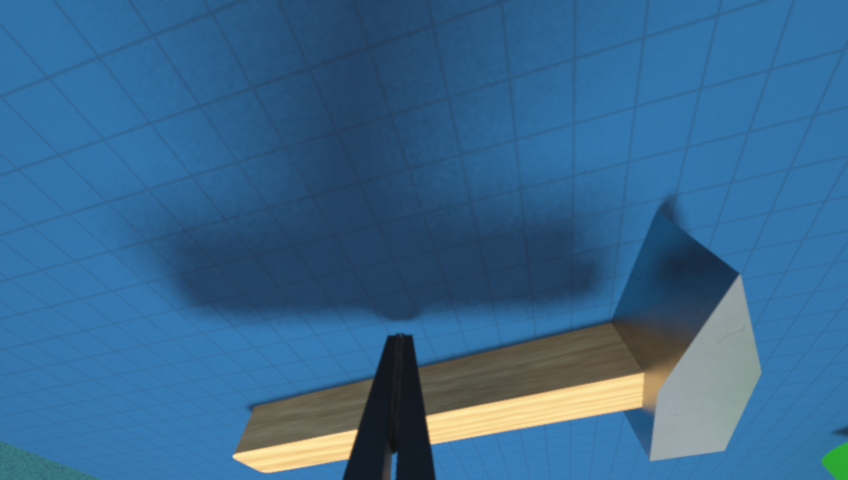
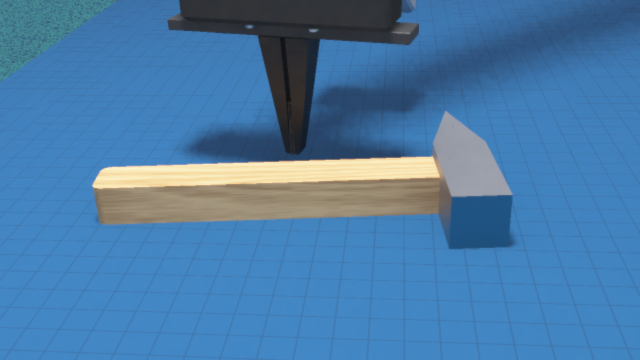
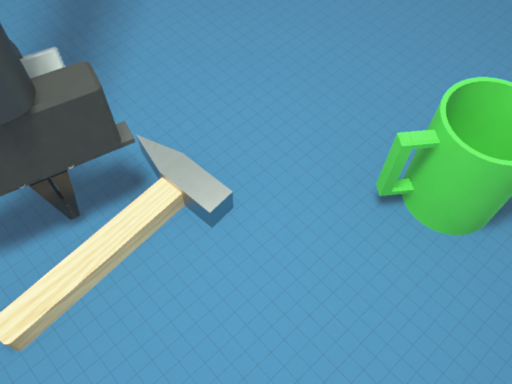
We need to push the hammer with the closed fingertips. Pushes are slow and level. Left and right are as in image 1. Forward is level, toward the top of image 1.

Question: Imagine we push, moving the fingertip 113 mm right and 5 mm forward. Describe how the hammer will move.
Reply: It slides, and turns clockwise by about 40° (seen from above).

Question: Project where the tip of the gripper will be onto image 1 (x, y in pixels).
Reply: (748, 329)

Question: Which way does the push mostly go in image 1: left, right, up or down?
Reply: right

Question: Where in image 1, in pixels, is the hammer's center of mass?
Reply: (642, 374)

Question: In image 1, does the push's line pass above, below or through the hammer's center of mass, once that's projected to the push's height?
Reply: Above it
